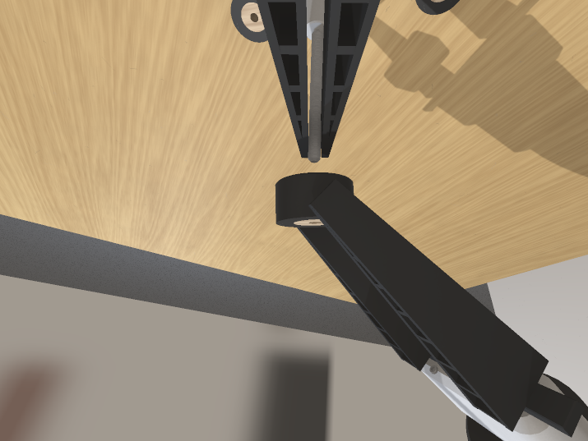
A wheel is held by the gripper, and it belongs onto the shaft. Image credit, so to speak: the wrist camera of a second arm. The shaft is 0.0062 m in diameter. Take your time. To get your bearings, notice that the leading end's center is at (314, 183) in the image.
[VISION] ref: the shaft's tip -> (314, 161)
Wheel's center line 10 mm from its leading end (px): (315, 204)
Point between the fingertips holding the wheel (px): (307, 199)
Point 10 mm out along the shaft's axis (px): (313, 181)
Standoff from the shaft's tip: 11.5 mm
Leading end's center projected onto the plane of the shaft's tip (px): (315, 160)
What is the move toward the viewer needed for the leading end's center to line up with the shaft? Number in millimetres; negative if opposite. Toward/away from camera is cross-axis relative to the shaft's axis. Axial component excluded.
-1.7
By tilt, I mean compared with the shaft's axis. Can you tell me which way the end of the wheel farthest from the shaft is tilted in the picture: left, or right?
Right
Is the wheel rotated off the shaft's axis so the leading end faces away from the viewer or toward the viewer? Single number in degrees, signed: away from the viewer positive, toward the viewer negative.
3
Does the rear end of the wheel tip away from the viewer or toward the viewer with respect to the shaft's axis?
Toward
